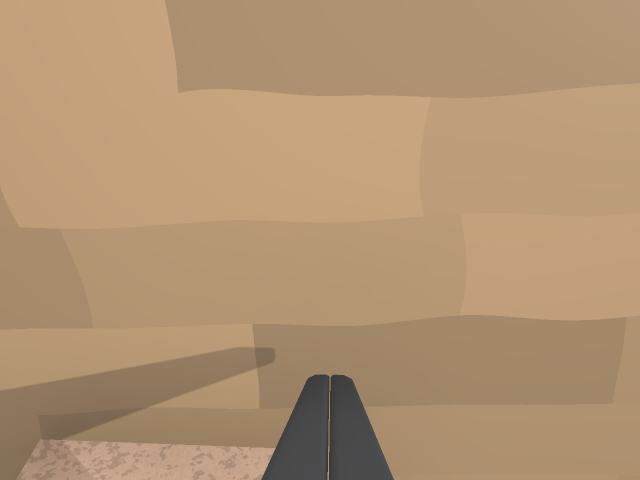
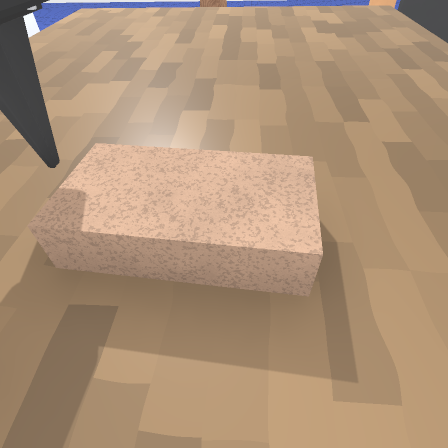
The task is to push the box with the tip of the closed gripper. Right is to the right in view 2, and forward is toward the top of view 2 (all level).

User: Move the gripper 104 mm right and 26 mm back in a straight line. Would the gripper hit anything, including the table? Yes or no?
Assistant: Yes
